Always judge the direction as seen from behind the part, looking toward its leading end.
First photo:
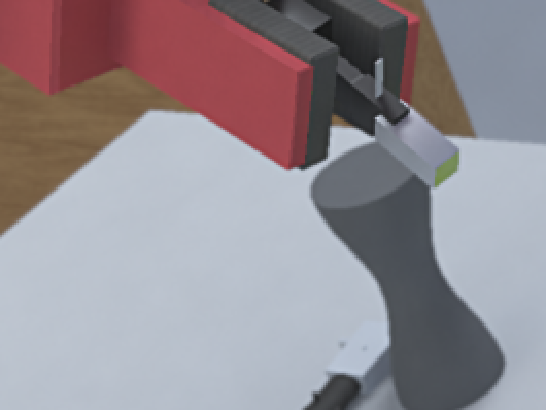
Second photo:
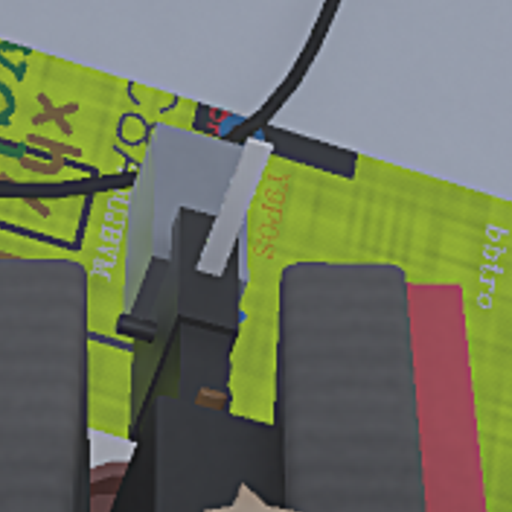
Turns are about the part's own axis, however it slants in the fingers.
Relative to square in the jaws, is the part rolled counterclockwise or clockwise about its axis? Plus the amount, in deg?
17 degrees clockwise
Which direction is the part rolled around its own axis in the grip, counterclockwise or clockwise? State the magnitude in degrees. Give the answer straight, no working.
17 degrees clockwise
